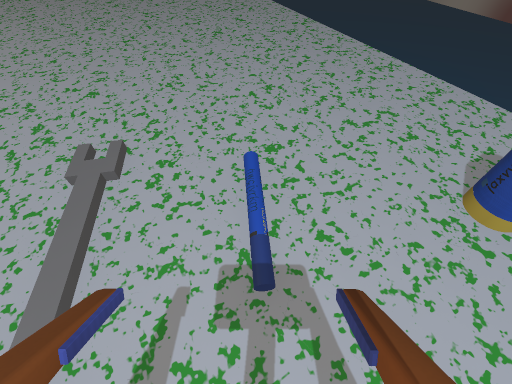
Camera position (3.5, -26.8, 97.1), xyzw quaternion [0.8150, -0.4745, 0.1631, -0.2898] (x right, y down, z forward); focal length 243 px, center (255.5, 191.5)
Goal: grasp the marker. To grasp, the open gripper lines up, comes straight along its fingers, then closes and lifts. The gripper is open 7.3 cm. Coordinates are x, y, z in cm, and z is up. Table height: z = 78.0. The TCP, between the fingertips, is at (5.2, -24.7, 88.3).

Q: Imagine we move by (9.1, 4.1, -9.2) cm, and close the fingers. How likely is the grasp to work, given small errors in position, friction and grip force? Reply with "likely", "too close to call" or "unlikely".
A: too close to call
